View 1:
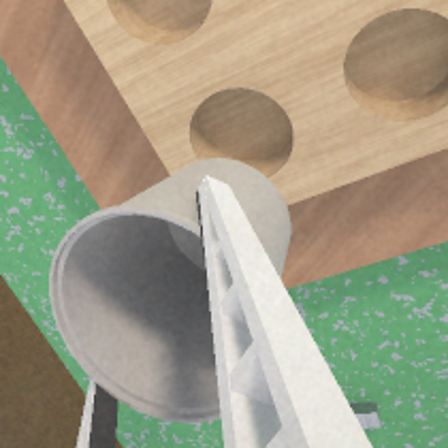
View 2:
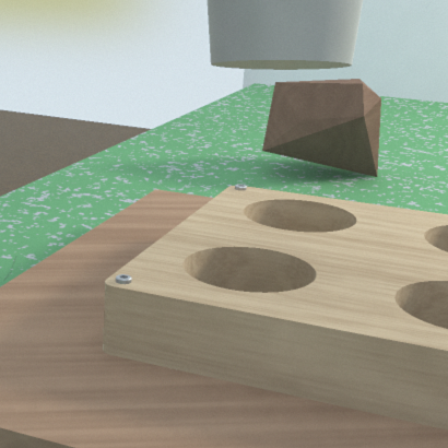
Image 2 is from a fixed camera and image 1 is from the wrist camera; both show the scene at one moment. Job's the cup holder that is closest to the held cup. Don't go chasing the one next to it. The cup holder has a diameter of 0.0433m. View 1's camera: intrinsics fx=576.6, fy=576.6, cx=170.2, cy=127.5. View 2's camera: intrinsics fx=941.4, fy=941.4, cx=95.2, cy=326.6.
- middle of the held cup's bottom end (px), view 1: (225, 220)
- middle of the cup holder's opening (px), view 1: (240, 137)
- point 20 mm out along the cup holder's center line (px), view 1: (233, 158)
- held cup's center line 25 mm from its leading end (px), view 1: (196, 258)
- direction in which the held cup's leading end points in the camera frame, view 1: [0.40, -0.27, 0.88]
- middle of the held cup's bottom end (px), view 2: (280, 65)
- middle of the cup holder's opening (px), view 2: (249, 268)
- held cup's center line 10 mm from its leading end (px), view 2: (282, 30)
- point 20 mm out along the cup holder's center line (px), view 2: (254, 209)
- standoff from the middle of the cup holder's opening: 65 mm
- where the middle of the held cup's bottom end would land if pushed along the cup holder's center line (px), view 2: (259, 270)
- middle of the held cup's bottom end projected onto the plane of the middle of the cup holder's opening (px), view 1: (248, 135)
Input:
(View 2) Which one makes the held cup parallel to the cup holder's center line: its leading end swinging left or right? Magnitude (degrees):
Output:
3° left
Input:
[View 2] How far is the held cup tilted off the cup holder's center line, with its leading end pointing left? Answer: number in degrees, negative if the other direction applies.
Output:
-3
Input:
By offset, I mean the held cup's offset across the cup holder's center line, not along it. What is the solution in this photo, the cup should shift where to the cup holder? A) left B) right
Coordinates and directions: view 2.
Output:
A
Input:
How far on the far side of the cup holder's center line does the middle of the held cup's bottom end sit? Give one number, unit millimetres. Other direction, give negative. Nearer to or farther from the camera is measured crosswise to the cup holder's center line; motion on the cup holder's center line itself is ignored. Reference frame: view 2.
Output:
-1
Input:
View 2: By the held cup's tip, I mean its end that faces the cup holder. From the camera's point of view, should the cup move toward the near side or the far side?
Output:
Toward the far side.
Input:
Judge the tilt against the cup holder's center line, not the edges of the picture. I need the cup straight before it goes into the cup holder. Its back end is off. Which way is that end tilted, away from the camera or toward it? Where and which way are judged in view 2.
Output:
Away from the camera.
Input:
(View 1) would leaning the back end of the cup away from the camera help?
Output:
yes
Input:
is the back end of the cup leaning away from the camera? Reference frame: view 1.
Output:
no
